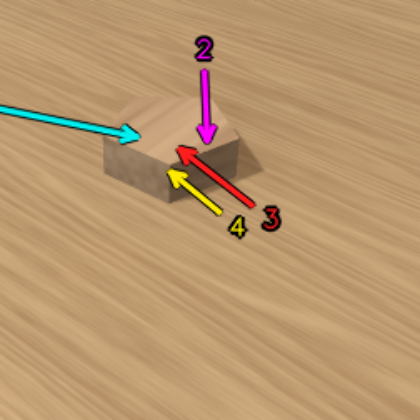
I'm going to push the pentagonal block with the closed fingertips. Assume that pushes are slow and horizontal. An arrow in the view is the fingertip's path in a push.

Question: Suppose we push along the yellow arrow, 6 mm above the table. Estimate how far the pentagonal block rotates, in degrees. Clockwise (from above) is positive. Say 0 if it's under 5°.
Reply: 15
